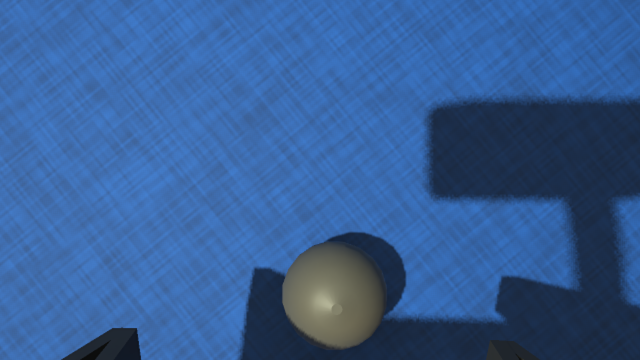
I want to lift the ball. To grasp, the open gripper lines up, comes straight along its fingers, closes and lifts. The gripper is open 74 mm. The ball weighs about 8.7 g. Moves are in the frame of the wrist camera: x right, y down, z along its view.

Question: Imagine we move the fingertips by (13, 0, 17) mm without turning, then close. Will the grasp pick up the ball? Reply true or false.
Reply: false

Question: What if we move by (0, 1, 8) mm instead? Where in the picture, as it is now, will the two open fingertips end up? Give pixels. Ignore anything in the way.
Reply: (154, 339) and (472, 350)

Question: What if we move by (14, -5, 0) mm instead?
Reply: (206, 324) and (552, 336)

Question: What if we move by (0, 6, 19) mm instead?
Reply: (173, 342) and (458, 351)

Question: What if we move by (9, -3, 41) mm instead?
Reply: (227, 286) and (462, 294)

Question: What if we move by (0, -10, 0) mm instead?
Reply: (139, 301) and (485, 312)
